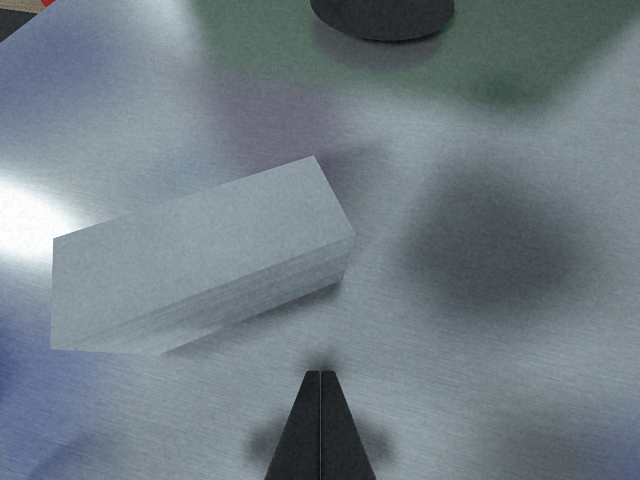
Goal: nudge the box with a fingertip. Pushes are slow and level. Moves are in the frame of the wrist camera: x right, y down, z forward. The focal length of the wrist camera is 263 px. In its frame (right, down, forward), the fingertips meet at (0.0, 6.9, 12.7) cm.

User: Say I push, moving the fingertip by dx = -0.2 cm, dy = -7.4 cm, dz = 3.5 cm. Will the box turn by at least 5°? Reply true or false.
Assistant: true

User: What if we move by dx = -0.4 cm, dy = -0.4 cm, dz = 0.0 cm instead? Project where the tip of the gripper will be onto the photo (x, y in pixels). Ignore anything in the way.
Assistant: (312, 375)

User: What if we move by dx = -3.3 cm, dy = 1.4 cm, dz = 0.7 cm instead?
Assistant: (255, 402)
